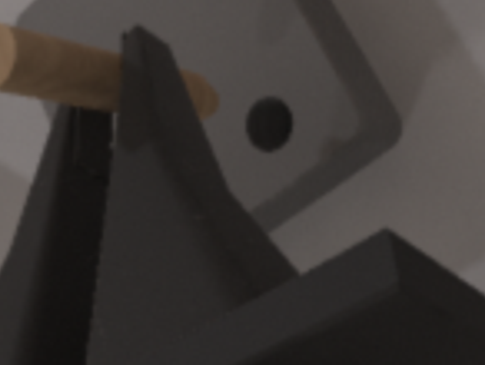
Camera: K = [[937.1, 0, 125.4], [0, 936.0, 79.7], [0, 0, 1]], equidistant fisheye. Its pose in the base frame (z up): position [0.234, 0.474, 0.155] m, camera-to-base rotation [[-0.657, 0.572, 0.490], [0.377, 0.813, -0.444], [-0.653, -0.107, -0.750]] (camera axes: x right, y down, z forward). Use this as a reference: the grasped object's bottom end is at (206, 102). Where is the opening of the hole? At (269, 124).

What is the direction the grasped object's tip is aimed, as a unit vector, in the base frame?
[0.05, 0.00, -1.00]
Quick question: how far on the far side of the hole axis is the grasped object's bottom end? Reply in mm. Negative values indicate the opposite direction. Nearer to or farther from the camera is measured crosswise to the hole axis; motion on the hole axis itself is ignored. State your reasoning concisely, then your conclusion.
Tip at (206, 102), hole at (269, 124)
Gap along the axis ≈ 10.7 mm
Pushed straight in, it lands at (241, 107)
Its miss has a component of 29.5 px further from the camera
Scale that way ≈ 4.72 px/mm
Offset = 29.5 / 4.72 = 6.2 mm
Answer: 6.2
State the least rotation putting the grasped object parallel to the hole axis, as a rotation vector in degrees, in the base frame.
[0, 3, 0]
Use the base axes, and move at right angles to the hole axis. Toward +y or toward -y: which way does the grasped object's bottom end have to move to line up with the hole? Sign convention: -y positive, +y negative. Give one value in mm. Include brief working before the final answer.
Move toward the bottom of the picture ≈ 2.2 mm, along [0.65, 0.76, 0.00]
Move further from the camera ≈ -6.3 mm, along [0.76, -0.65, 0.00]
y: 2.2 × 0.76 + -6.3 × -0.65 = 5.8 mm
Answer: -5.8
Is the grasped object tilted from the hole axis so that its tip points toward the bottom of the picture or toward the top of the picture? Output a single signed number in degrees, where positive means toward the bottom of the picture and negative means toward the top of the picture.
2
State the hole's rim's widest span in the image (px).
56
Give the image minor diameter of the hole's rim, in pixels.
47
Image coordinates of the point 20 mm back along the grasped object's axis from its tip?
(134, 86)
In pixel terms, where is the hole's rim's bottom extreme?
(265, 151)
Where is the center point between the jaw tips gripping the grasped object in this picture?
(116, 60)
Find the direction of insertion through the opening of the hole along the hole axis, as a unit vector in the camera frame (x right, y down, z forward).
[0.65, 0.11, 0.75]
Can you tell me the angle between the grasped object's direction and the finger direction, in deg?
63
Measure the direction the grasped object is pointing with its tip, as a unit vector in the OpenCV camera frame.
[0.62, 0.14, 0.77]
